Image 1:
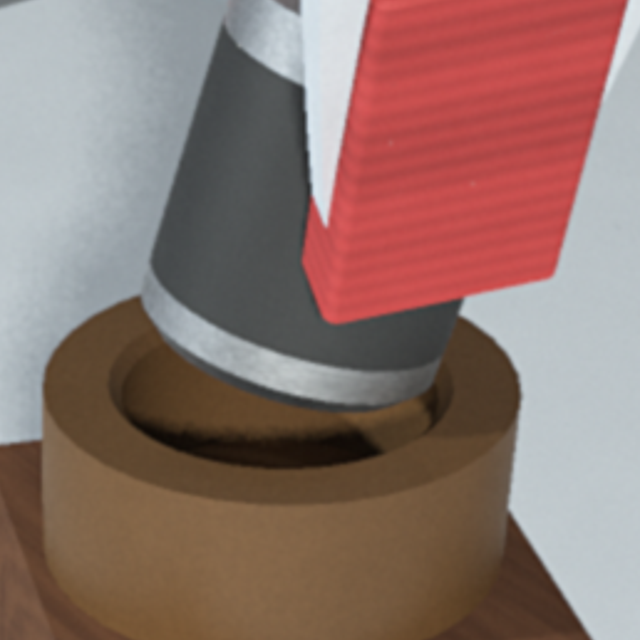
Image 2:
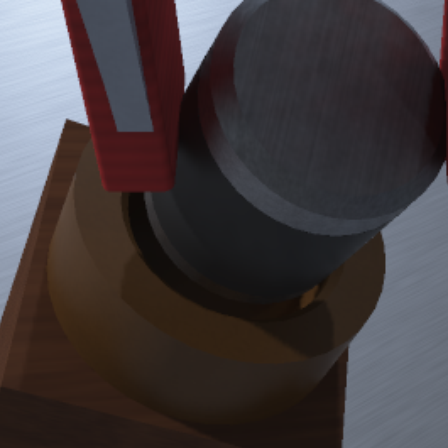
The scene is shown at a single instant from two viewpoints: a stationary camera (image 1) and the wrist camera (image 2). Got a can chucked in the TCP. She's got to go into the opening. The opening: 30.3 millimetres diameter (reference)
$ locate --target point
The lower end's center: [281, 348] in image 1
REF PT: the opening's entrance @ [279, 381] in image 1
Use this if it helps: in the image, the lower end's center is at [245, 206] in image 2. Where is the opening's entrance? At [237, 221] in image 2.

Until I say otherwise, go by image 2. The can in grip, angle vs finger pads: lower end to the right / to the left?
Left
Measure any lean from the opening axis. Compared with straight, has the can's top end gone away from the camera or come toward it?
Toward
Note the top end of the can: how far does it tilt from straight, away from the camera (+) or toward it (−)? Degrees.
-15°
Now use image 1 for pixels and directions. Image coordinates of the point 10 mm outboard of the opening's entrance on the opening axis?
[284, 287]
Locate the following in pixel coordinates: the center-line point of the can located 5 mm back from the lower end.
[297, 301]
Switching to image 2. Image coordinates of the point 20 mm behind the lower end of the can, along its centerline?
[294, 146]
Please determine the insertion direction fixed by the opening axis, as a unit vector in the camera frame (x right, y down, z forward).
[-0.40, 0.47, 0.79]
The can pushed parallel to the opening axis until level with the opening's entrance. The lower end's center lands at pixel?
[237, 221]
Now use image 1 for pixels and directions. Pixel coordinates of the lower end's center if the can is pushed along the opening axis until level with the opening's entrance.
[279, 381]
